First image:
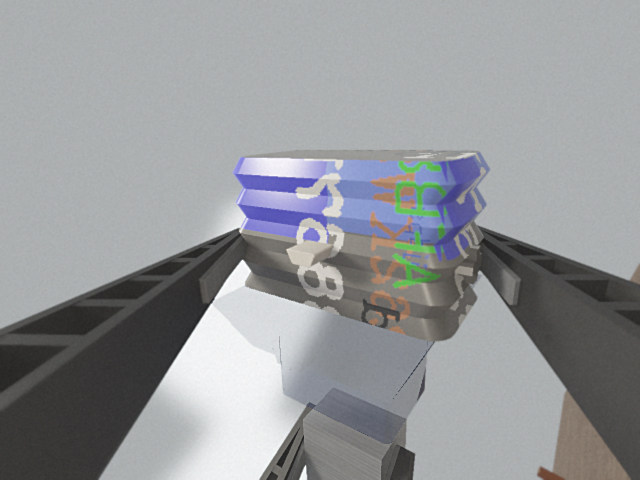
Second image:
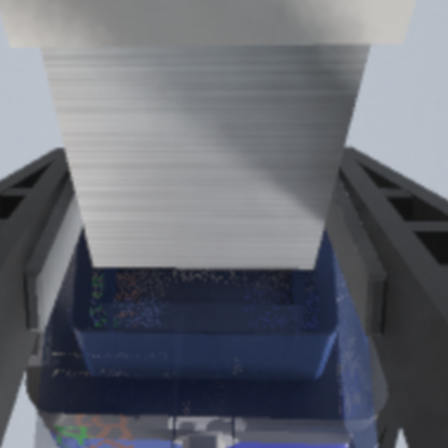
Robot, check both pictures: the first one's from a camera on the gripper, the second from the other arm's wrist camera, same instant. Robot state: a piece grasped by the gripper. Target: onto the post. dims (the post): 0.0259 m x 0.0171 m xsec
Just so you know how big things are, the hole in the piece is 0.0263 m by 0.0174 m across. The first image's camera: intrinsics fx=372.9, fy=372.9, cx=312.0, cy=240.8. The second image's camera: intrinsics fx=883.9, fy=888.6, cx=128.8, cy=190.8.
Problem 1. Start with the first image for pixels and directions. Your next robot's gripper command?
It's lined up and straight, so guide it straight on.
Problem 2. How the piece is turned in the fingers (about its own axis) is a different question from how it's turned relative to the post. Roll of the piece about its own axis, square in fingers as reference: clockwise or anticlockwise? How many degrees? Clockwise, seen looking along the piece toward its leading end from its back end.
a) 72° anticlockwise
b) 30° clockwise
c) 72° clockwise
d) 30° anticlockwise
b
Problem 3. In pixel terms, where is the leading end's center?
[353, 390]
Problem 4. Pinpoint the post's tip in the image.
[354, 419]
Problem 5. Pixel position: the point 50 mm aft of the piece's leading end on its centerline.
[352, 224]
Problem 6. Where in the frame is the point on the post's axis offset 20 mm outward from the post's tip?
[353, 362]
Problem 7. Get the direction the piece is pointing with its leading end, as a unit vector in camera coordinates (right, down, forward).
[0.04, 0.95, 0.30]
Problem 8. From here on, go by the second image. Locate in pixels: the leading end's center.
[203, 242]
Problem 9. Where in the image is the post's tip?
[202, 204]
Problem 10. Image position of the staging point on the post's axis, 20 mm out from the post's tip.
[202, 272]
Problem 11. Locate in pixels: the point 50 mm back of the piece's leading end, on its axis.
[203, 362]
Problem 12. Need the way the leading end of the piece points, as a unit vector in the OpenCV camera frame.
[-0.07, -0.49, -0.87]
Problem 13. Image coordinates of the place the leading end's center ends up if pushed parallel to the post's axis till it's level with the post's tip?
[203, 204]
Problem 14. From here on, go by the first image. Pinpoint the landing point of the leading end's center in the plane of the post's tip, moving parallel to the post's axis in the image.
[353, 419]
